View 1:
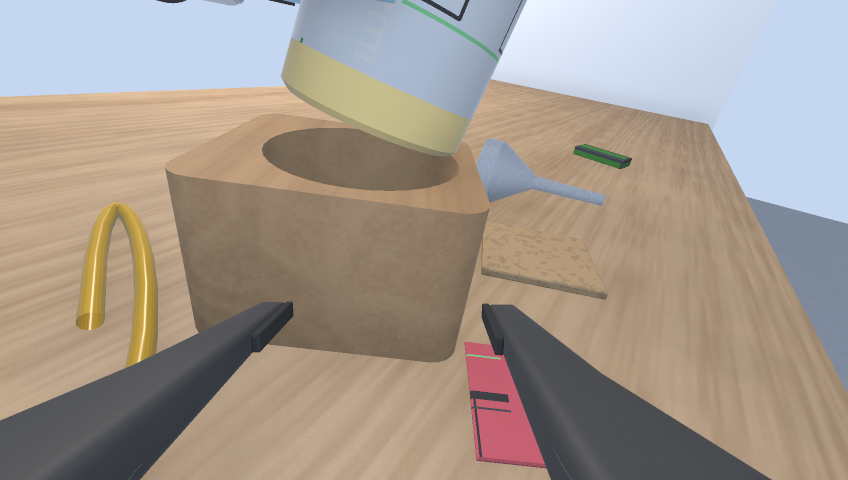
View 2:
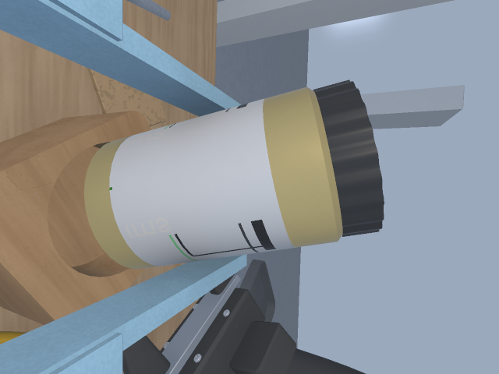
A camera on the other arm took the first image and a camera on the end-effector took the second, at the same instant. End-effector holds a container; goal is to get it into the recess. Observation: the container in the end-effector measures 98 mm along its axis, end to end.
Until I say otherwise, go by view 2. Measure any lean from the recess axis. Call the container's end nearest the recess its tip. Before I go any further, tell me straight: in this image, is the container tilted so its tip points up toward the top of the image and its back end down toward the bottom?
No
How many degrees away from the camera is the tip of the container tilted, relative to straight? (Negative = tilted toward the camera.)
-8°
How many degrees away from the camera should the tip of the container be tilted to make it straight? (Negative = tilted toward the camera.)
8°
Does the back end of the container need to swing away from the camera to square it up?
No
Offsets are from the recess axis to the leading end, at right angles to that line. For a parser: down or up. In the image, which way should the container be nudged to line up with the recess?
down
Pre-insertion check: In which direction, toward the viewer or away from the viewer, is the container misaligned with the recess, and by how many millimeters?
Toward the viewer, 1.1 mm
